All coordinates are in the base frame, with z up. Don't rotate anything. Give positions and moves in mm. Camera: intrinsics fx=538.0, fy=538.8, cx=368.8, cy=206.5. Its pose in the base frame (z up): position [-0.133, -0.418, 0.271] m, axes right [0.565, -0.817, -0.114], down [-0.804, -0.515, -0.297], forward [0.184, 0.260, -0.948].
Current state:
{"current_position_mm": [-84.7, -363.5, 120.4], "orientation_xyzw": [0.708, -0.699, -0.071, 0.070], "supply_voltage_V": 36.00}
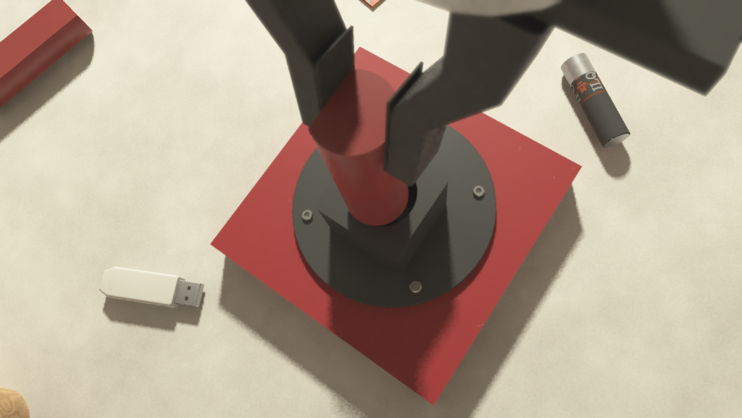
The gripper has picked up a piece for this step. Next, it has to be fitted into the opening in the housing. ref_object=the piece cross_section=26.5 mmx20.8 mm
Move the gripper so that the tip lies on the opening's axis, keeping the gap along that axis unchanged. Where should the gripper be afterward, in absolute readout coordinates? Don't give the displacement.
[-82.3, -364.1, 120.4]

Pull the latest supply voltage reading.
36.00 V

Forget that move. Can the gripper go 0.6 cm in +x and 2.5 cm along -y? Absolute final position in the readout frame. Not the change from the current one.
[-78.7, -388.5, 120.4]
